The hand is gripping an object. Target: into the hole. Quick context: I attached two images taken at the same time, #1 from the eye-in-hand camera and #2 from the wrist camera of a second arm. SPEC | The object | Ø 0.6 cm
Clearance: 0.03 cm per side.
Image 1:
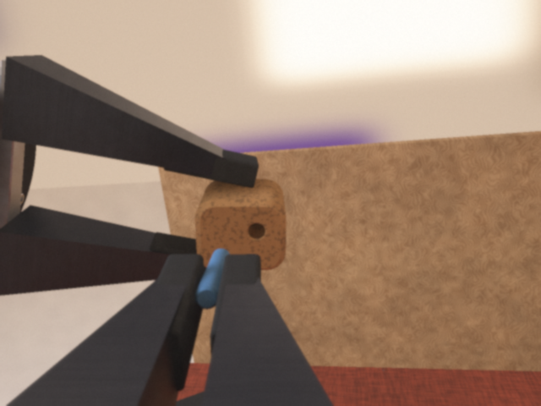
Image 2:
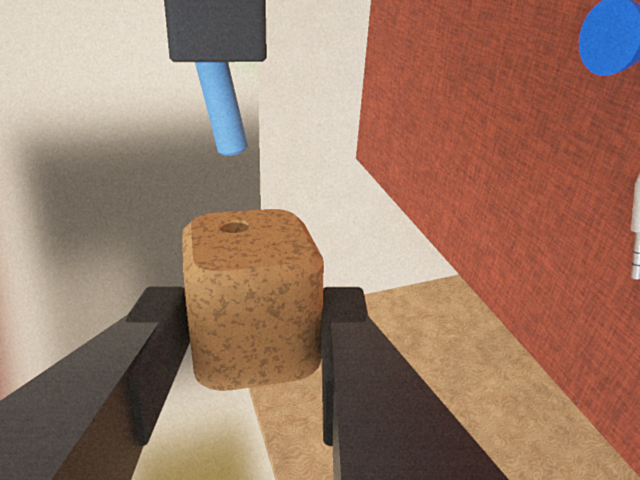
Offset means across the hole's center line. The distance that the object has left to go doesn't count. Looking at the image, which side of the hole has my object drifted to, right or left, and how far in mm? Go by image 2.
Right, 1 mm
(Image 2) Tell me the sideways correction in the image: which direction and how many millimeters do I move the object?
Left, 1 mm
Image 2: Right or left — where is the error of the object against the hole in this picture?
Right
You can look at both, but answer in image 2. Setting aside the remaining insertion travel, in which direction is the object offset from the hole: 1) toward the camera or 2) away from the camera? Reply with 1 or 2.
1
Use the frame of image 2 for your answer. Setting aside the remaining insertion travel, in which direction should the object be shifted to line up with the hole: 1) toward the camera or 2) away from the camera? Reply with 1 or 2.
2
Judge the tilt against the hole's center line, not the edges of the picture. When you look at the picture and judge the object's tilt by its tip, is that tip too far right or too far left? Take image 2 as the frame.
The tip is too far right.
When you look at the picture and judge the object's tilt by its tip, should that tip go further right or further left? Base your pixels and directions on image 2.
The tip should go further left.
